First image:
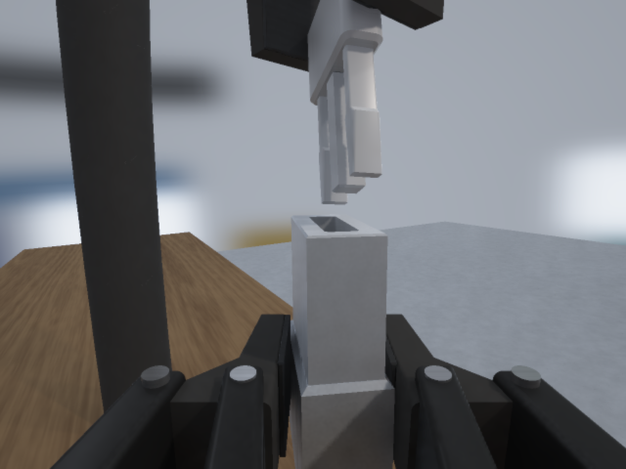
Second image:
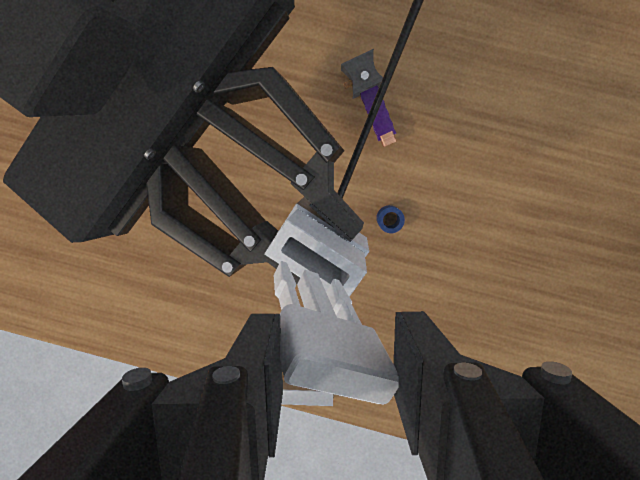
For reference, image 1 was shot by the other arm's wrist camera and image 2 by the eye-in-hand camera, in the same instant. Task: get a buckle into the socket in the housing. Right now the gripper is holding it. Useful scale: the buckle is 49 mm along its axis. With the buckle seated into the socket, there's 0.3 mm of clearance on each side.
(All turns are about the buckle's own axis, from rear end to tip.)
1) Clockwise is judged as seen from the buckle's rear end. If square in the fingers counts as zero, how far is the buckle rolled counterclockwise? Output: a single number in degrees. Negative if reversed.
-27
